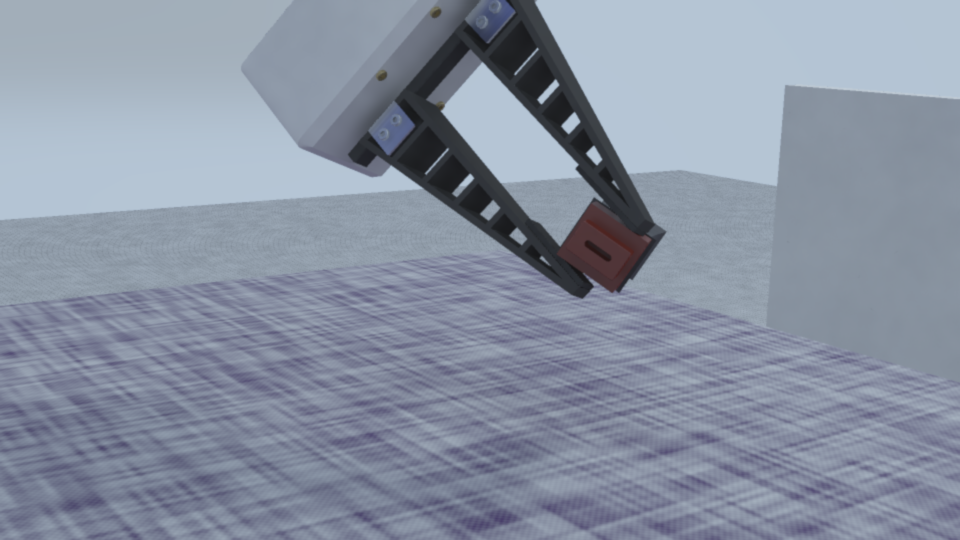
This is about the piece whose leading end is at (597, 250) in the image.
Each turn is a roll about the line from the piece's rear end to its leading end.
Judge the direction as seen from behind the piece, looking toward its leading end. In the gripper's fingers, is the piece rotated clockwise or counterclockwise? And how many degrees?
clockwise, 9°
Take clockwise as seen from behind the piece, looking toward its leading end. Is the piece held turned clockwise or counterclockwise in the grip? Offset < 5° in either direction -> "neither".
clockwise
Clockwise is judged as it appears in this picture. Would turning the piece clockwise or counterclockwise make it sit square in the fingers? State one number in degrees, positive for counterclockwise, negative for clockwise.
-9
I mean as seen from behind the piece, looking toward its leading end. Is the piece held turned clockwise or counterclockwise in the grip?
clockwise
